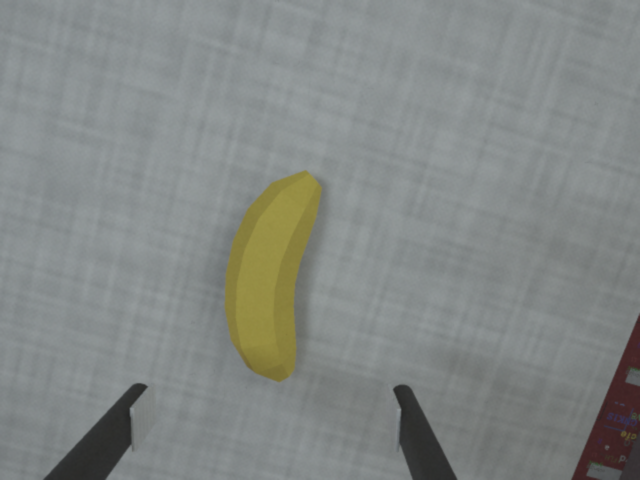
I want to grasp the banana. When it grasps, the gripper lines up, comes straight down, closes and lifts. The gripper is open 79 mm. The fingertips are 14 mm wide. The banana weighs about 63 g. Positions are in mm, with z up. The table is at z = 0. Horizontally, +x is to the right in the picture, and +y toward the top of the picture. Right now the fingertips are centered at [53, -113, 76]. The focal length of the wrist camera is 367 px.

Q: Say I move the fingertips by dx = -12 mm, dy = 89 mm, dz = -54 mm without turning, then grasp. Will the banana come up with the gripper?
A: No

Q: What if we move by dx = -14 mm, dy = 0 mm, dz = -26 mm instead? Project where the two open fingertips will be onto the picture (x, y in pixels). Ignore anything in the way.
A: [148, 366] and [340, 368]

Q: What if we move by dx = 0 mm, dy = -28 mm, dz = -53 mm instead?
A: [204, 394] and [363, 394]
